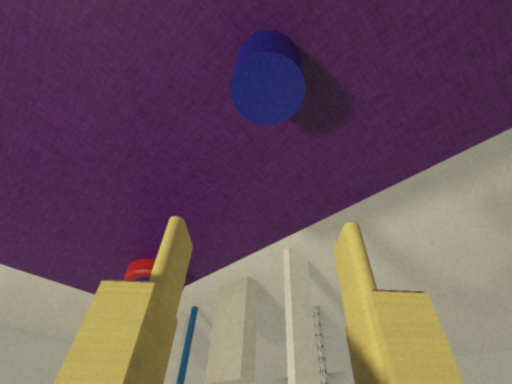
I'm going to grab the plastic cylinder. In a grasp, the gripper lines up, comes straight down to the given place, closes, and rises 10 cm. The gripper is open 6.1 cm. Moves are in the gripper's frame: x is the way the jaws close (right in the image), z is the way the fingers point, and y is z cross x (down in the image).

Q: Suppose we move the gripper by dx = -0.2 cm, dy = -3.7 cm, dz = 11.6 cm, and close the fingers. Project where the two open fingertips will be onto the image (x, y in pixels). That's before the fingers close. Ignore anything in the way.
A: (215, 42) and (315, 43)

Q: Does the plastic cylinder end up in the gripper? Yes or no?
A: Yes

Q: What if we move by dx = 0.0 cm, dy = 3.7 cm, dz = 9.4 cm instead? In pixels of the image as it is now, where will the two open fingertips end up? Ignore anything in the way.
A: (224, 159) and (305, 160)

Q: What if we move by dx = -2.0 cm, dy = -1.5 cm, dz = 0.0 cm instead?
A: (128, 207) and (291, 212)

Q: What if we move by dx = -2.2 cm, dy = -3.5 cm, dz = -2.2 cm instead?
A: (64, 221) and (296, 228)

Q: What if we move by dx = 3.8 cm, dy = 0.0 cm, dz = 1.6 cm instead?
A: (280, 206) and (418, 210)
